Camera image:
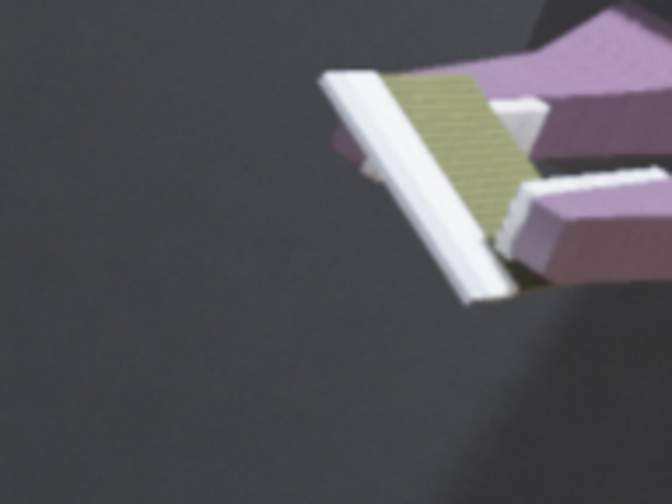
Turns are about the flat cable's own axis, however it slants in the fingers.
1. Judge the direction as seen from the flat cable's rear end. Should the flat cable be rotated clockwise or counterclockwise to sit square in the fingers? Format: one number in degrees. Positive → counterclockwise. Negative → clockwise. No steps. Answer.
-25
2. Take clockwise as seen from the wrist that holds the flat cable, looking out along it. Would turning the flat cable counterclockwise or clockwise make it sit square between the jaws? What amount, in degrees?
Clockwise, 25°
